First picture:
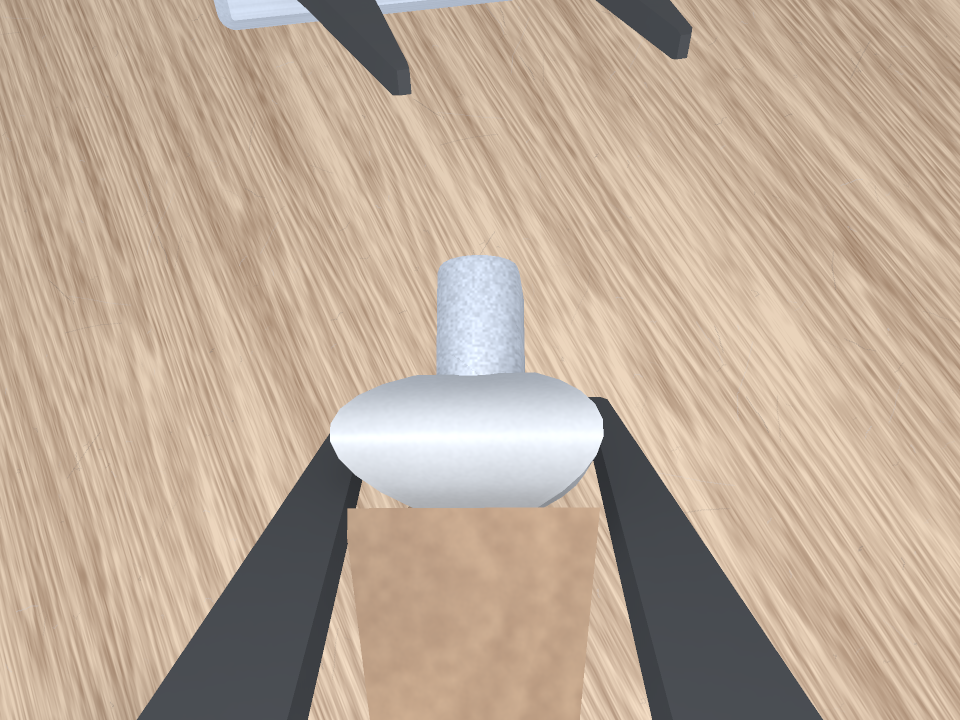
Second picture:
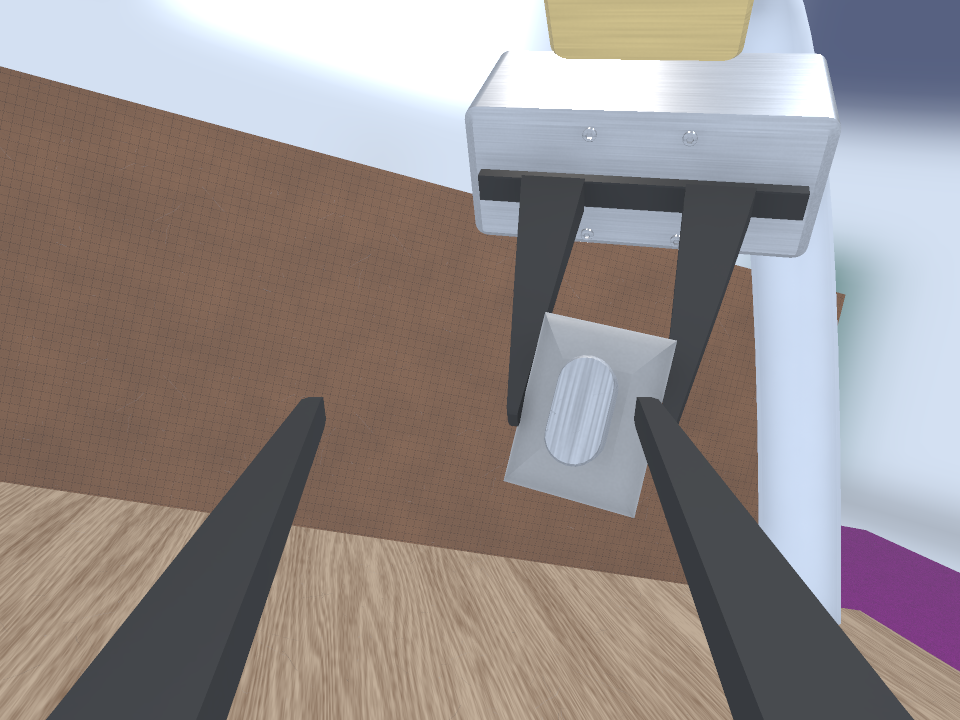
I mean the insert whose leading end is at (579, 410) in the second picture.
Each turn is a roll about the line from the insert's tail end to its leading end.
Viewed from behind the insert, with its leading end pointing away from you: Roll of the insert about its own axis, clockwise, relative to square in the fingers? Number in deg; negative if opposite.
-6.4
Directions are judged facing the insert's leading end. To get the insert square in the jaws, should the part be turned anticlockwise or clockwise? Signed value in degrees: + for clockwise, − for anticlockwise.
-6.4
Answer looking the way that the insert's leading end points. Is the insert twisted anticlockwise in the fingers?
Yes
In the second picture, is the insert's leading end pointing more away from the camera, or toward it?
Toward
